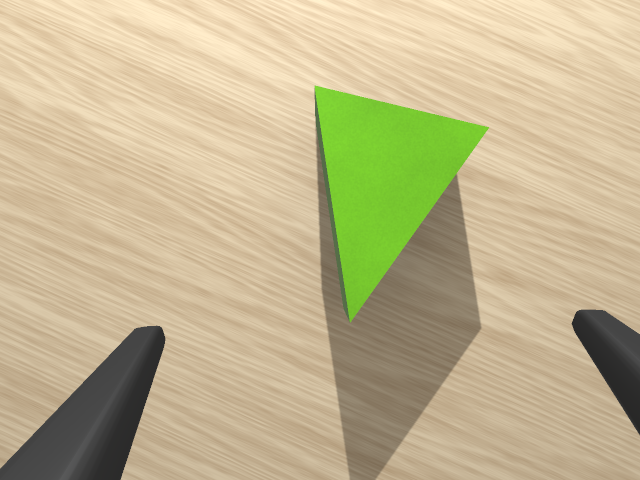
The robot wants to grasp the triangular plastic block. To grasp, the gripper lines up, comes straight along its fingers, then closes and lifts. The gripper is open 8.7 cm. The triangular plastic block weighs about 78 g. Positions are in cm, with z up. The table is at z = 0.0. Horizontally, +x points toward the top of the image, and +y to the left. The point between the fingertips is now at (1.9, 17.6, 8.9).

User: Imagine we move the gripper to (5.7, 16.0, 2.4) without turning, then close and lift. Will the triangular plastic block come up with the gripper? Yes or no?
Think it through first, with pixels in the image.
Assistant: Open fingertips: (272, 197) and (509, 188)
Their height above the table: 2.4 cm
Way in: clear.
The fingers overlap it by 2.0 cm from their tips.
Width at the pads: 3.9 cm
Once gripped, the pads press on it about 20° from head-on.
Weight: about 78 g
Center of mass: (377, 186)
The pads can hold that.
Answer: Yes
